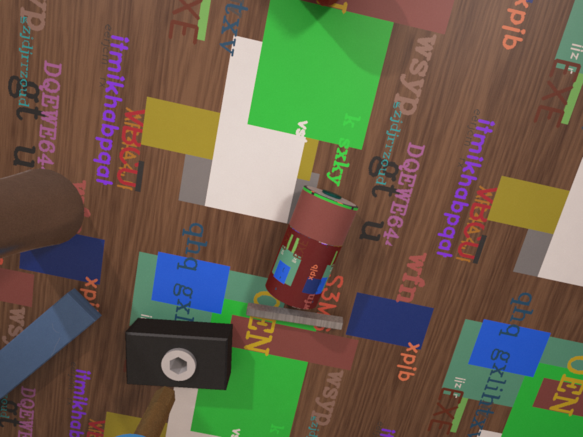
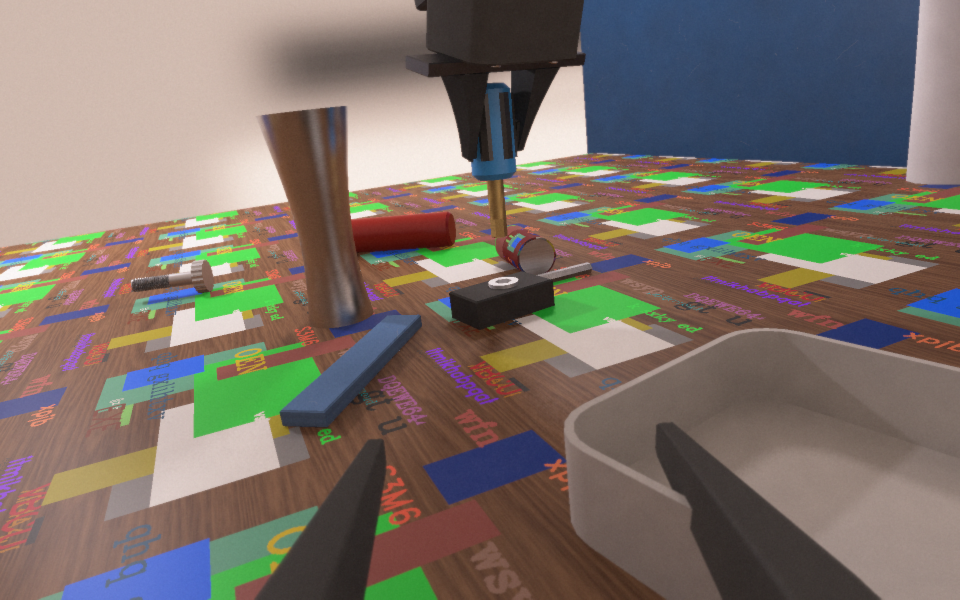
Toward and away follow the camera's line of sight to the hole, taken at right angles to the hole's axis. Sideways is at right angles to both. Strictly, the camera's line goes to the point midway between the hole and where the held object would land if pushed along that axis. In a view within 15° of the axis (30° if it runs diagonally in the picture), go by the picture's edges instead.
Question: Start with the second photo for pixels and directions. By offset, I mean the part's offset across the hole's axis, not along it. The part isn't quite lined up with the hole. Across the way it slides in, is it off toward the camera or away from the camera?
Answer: away
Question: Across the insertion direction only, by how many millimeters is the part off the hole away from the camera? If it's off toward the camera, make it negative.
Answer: +4 mm
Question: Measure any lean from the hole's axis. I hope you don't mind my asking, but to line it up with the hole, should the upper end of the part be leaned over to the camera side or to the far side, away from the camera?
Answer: Camera side
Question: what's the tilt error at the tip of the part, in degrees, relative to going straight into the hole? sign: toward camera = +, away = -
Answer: +2°
